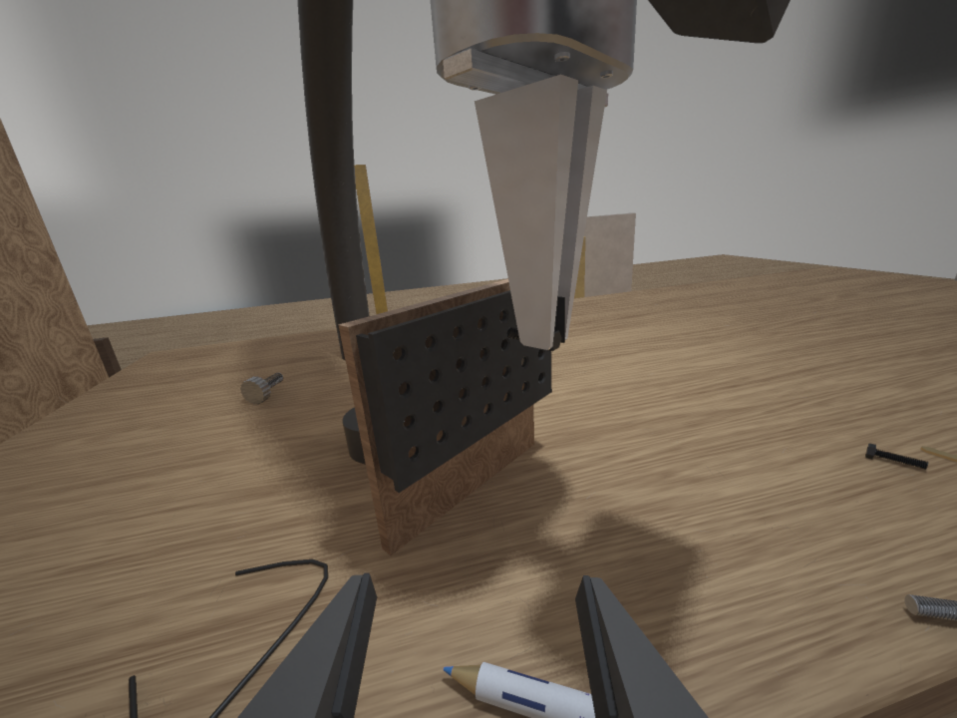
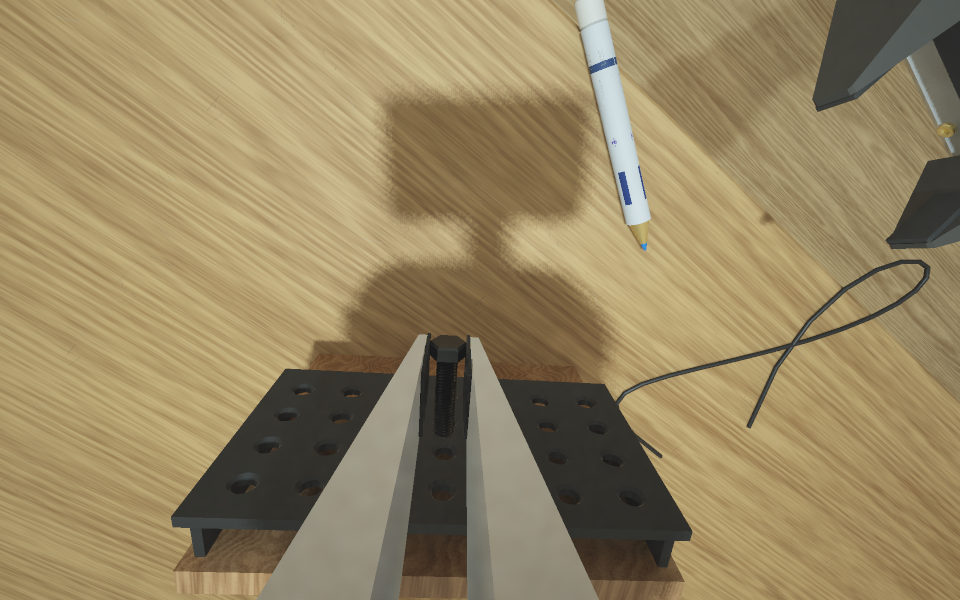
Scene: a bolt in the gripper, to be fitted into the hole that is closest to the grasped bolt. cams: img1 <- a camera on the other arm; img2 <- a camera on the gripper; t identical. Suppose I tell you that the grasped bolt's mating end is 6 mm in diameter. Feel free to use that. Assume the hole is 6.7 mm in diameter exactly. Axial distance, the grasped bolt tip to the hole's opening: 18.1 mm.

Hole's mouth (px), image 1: [482, 324]
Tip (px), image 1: [509, 332]
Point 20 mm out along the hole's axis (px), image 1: [511, 329]
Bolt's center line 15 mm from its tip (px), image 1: [533, 336]
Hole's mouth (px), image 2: [442, 489]
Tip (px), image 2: [443, 432]
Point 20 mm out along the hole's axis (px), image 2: [446, 432]
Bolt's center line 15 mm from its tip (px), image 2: [445, 386]
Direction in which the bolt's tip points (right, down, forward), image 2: [-0.08, 0.94, 0.32]
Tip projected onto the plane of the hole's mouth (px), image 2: [440, 483]
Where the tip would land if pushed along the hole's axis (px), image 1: [484, 328]
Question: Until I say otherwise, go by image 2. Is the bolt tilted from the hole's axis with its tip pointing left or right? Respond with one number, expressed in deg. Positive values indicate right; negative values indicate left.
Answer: 0
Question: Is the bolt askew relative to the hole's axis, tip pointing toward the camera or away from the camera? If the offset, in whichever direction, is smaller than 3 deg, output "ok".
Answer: ok
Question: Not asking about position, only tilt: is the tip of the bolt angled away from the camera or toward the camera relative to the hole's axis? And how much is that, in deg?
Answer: 0 deg
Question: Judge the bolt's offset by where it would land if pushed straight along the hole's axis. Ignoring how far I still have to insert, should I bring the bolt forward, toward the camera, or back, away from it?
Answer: I should bring it forward.
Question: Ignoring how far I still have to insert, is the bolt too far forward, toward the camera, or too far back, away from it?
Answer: It's too far back.
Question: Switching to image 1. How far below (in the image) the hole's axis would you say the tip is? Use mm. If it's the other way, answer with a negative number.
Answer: 2.0
